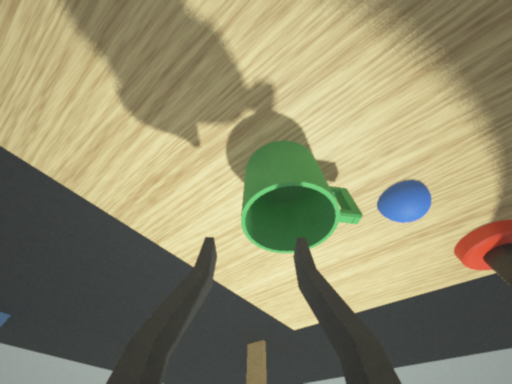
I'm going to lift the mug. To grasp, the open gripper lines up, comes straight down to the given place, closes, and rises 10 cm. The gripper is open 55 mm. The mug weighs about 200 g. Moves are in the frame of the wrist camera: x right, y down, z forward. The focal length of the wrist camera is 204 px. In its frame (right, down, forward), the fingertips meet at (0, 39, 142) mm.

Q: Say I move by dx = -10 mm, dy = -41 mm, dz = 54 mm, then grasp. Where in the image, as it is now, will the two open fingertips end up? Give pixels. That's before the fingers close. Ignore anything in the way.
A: (216, 189) and (274, 189)

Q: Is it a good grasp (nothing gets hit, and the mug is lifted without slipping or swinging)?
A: Yes

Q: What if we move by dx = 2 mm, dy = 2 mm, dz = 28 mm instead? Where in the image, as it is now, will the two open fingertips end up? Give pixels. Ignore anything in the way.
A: (224, 240) and (290, 240)

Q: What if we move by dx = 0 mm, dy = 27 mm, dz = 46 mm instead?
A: (225, 263) and (285, 263)

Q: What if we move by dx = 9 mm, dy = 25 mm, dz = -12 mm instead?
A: (226, 291) and (312, 291)

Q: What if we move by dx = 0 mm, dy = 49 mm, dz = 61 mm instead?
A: (227, 280) and (283, 280)

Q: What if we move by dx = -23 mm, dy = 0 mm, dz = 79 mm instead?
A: (208, 227) and (259, 227)

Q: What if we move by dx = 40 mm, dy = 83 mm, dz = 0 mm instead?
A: (273, 366) and (351, 367)

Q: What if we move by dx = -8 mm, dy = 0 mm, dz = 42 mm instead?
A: (215, 234) and (276, 235)

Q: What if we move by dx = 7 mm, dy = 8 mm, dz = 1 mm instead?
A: (226, 257) and (304, 258)
